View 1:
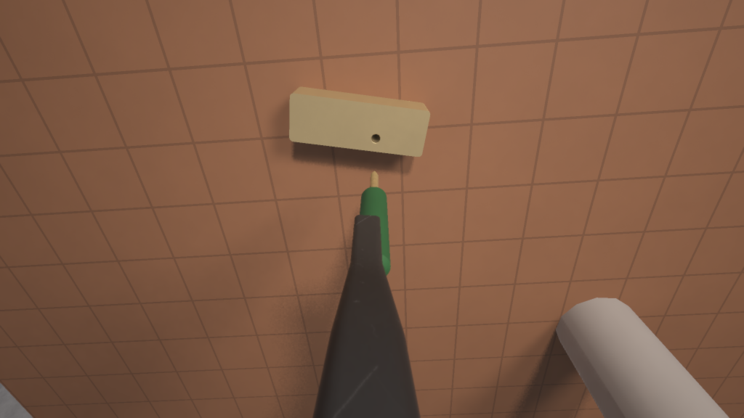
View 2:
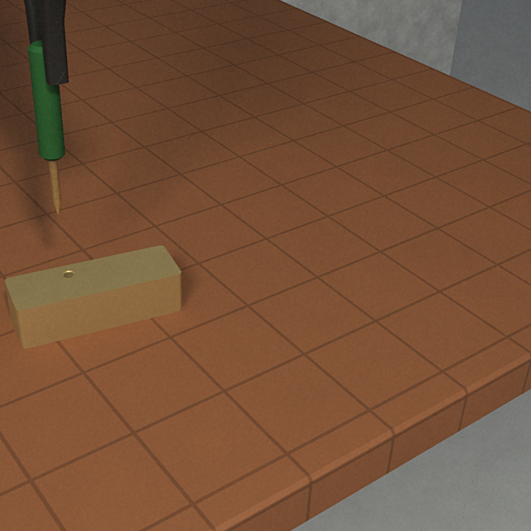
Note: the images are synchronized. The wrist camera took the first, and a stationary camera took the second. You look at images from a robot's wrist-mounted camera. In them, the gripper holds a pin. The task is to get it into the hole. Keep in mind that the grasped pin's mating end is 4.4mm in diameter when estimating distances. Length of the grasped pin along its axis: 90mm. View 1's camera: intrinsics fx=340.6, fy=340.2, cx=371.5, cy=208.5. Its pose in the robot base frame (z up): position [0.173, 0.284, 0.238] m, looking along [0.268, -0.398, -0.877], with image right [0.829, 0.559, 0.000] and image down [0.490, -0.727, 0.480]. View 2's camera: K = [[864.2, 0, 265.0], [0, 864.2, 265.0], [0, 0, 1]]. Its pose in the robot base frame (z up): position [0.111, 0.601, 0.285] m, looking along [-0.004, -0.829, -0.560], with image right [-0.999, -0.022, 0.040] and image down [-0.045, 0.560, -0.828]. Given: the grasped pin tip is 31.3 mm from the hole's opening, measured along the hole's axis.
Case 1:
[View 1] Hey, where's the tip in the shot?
(374, 171)

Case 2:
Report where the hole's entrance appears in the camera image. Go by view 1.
(375, 138)

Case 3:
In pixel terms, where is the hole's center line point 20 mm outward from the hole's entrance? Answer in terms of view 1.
(376, 148)

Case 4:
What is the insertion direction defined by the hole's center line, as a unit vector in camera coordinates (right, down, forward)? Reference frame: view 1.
[0.00, -0.48, 0.88]

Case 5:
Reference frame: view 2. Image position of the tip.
(58, 214)

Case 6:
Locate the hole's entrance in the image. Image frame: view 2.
(68, 274)

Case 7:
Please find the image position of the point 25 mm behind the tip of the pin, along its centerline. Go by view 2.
(53, 170)

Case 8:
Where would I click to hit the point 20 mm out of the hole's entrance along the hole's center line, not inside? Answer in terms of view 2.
(65, 242)

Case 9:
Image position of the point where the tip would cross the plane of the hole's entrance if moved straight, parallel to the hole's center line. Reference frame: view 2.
(63, 264)

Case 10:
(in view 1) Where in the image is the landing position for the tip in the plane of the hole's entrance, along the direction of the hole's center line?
(374, 153)

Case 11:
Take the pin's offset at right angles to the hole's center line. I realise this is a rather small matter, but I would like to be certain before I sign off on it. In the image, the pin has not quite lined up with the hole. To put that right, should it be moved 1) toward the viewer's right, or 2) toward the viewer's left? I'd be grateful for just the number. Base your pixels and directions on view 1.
1

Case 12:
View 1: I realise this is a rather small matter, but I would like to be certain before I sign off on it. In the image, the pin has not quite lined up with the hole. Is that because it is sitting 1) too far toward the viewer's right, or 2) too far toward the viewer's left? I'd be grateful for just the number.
2

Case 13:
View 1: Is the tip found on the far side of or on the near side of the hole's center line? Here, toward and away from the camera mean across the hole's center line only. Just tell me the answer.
Far side

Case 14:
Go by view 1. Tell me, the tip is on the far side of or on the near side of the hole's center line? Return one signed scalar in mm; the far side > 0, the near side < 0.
+10

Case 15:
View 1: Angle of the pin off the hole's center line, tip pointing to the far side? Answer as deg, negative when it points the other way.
0
